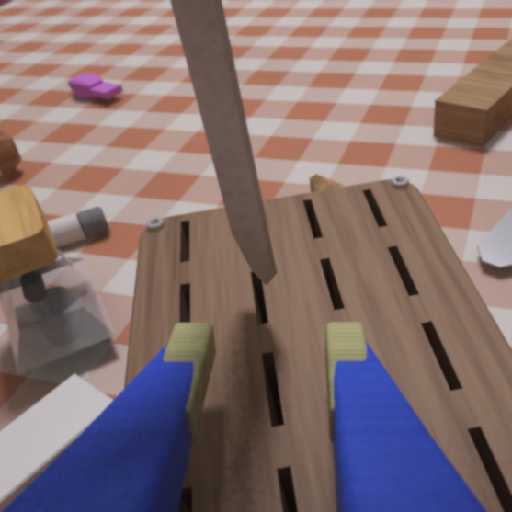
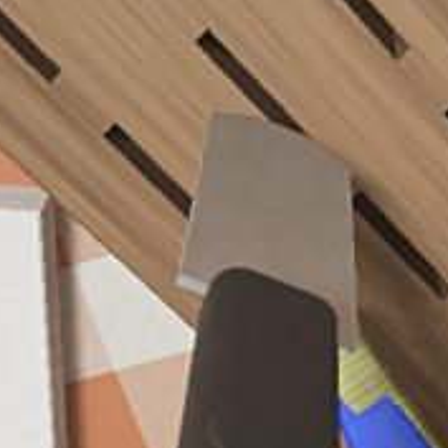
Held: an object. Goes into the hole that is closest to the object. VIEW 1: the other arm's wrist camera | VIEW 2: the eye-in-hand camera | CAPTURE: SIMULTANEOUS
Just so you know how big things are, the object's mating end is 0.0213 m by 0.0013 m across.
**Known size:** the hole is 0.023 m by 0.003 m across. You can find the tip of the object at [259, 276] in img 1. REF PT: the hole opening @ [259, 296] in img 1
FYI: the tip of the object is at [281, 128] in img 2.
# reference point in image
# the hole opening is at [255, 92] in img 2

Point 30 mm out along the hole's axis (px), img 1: [237, 203]
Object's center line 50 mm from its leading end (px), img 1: [213, 82]
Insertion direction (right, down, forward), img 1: [0.08, 0.70, 0.71]
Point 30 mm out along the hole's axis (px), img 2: [244, 148]
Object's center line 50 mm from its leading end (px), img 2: [273, 254]
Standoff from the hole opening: 11 mm
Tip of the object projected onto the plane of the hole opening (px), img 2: [284, 109]
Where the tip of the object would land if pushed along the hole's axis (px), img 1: [265, 306]
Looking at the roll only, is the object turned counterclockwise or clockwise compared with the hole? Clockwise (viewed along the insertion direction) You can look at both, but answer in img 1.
Counterclockwise
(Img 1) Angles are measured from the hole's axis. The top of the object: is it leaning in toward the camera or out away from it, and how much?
In toward the camera, 1.7 degrees
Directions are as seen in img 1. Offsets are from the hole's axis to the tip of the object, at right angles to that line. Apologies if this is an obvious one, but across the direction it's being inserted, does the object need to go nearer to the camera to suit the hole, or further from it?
further
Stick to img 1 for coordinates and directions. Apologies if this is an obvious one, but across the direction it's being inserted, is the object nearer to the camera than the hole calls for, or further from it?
nearer
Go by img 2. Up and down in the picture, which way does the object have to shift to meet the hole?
Up
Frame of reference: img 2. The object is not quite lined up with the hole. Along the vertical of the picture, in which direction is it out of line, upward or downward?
Downward
